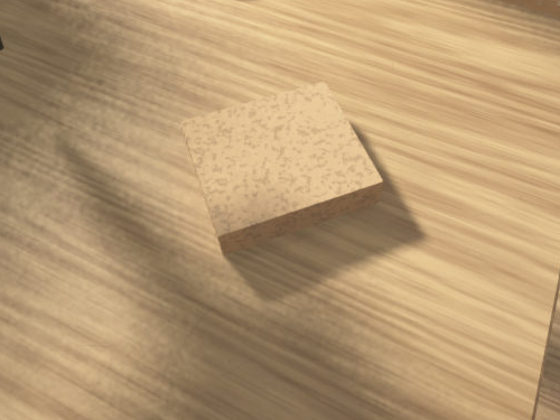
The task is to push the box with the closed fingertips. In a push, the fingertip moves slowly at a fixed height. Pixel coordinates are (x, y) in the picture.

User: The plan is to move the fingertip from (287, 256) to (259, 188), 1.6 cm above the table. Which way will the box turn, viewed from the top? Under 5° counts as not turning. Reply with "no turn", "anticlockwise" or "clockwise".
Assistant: clockwise
